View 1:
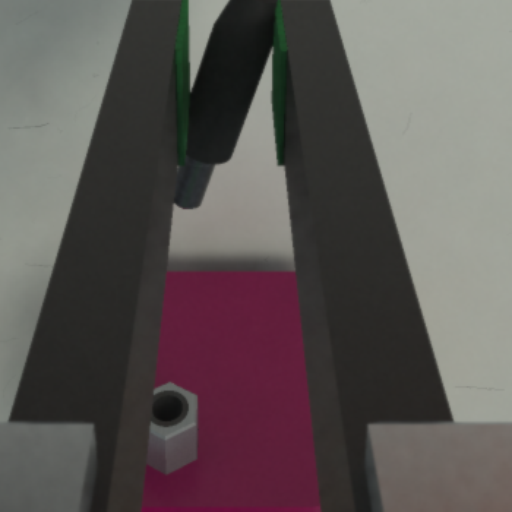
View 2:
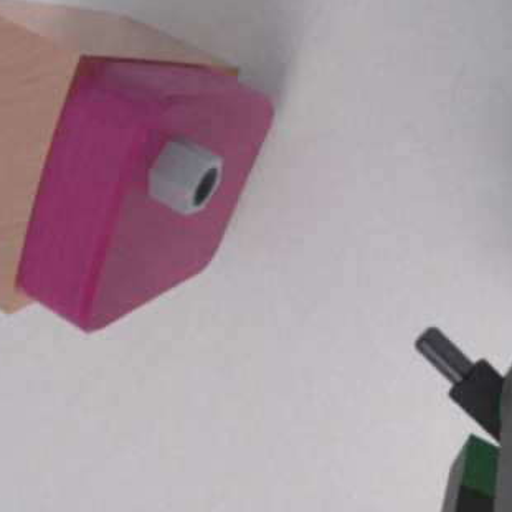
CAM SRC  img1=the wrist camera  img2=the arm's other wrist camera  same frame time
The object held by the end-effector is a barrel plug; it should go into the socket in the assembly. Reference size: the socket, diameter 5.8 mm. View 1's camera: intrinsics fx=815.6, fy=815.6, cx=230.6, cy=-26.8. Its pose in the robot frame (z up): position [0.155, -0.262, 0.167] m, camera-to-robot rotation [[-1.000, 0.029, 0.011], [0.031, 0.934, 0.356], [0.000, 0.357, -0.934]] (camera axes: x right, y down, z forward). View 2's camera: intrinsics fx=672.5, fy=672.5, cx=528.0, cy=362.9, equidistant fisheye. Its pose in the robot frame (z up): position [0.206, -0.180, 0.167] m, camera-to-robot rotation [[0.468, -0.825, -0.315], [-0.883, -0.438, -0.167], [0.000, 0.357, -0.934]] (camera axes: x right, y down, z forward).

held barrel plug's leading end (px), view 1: [184, 201]
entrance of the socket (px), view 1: [167, 408]
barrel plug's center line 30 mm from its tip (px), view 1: [240, 41]
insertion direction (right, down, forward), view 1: [0.00, 0.93, 0.36]
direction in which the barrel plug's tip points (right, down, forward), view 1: [-0.30, 0.89, 0.34]
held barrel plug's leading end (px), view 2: [422, 333]
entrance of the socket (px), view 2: [205, 186]
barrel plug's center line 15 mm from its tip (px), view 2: [481, 392]
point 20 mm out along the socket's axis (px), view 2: [297, 235]
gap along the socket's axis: 48 mm
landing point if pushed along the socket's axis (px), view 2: [190, 209]
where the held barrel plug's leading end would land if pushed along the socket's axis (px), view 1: [189, 420]

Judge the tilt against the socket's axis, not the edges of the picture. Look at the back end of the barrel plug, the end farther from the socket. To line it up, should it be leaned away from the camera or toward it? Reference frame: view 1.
Away

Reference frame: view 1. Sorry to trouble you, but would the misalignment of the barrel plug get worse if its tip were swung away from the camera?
Yes

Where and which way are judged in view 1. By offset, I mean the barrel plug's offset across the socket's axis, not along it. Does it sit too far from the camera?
No.

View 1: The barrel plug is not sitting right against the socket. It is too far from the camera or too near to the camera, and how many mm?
Too near to the camera, by 3 mm.

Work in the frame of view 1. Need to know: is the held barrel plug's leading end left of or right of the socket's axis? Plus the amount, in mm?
right, 4 mm

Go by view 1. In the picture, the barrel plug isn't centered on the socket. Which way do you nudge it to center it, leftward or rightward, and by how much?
Leftward, 4 mm

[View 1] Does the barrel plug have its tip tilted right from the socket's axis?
no

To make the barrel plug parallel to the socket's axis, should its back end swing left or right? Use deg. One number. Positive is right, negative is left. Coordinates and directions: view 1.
-17

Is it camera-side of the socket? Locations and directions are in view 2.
Yes.

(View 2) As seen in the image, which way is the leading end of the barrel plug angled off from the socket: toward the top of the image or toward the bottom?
top

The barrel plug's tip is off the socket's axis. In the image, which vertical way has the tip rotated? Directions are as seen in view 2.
Up

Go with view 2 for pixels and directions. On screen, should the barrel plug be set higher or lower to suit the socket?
higher

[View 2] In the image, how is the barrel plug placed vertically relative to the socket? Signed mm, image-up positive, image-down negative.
-5 mm
